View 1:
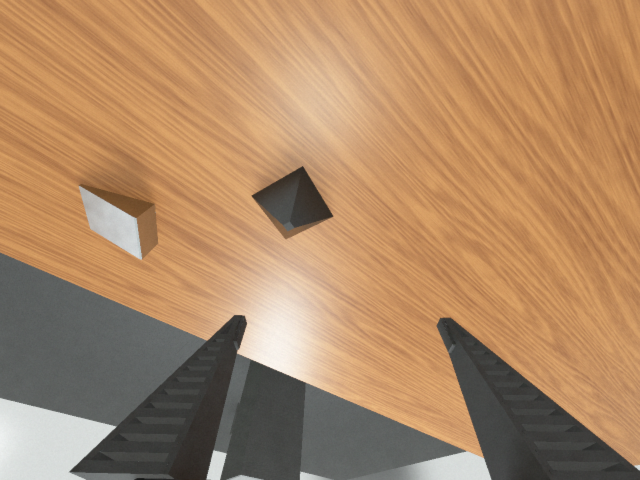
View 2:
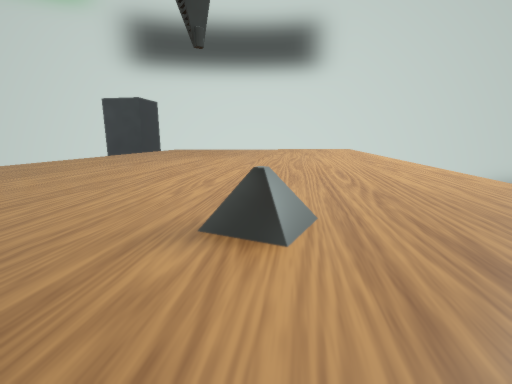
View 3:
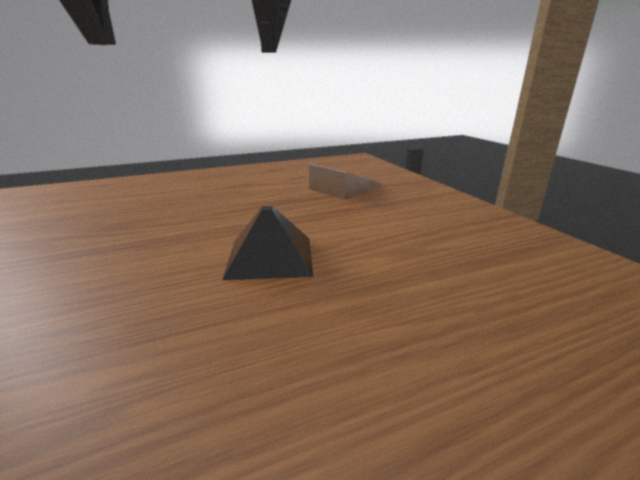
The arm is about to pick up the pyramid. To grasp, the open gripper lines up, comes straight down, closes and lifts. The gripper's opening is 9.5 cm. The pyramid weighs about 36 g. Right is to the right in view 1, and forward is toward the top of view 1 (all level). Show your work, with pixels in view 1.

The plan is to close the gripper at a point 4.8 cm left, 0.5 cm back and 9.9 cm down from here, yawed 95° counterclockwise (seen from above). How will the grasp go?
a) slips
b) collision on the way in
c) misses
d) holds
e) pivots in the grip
Open fingertips: (265, 169) and (287, 266)
Their height above the table: 2.2 cm
Way in: clear.
The fingers overlap it by 0.8 cm from their tips.
They meet a corner or a slope.
That's too steep for friction to hold.
Answer: a
